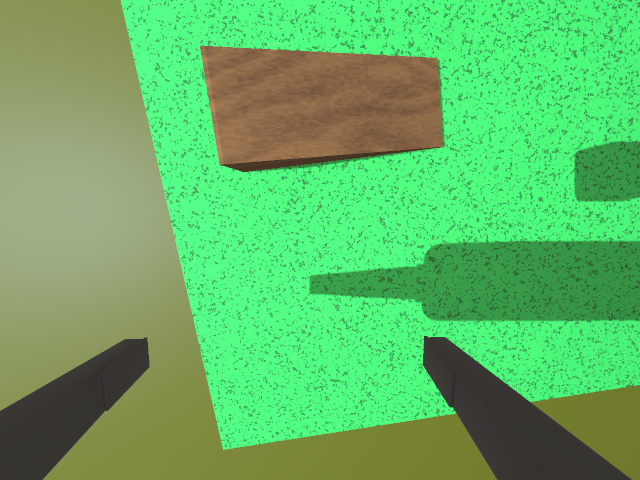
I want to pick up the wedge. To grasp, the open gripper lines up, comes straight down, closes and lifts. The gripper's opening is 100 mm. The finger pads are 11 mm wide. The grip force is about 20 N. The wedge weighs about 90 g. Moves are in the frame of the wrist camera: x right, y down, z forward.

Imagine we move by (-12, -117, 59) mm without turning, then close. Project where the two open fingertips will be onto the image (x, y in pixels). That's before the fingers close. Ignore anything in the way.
(185, 100) and (367, 101)

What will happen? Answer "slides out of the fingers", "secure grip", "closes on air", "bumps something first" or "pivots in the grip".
bumps something first
